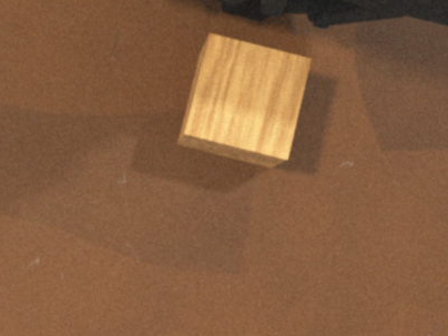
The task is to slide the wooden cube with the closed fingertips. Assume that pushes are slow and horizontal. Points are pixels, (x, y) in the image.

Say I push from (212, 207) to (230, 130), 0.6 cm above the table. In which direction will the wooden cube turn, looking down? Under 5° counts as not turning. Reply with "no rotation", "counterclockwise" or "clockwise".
no rotation
